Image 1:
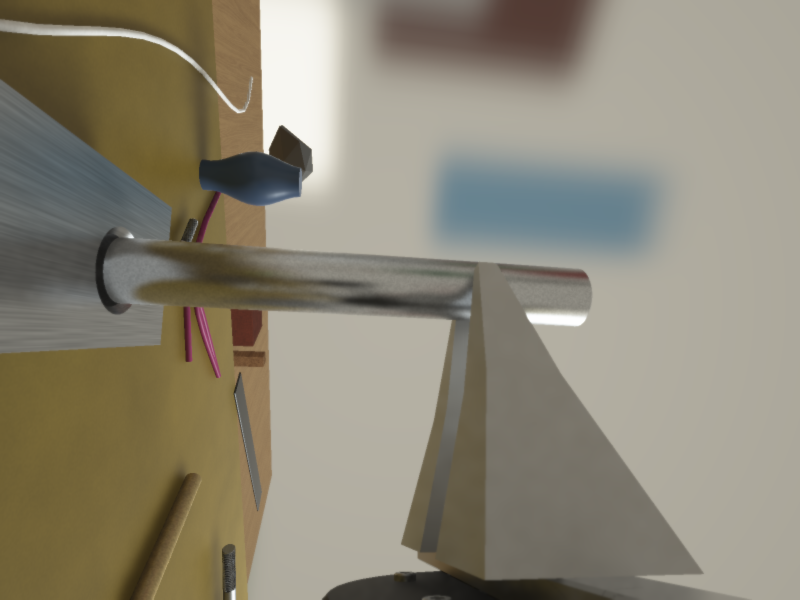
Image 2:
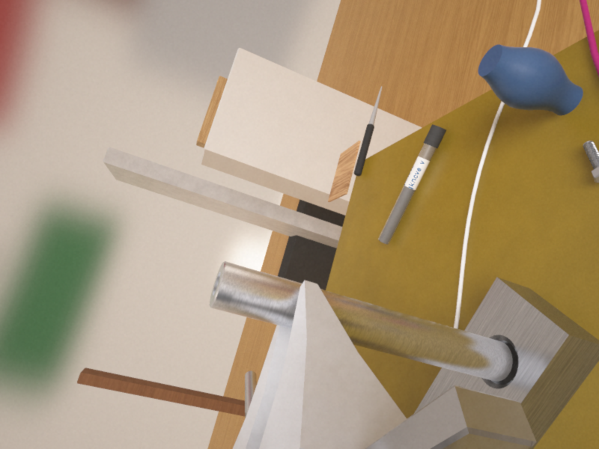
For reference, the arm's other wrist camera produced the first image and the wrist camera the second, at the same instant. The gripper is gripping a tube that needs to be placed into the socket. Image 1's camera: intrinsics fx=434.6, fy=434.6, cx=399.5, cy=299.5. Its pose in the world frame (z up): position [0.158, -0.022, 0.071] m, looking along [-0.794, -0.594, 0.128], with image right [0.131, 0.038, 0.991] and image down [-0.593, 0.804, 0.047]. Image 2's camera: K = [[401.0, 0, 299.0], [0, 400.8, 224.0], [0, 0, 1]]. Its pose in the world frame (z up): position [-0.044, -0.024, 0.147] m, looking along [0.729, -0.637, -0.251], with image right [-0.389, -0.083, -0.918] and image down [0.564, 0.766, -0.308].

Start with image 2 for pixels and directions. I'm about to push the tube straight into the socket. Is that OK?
Yes. It's lined up and straight, so slide it straight in.
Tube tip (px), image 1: (121,270)
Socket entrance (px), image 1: (120,270)
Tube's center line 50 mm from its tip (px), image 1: (335,283)
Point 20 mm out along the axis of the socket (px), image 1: (209,275)
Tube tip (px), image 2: (496,360)
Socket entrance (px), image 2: (497,361)
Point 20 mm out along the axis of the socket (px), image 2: (455,349)
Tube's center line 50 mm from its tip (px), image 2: (388,330)
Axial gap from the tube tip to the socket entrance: 0.2 mm
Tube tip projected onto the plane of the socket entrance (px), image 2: (496,360)
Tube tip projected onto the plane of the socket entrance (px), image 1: (120,270)
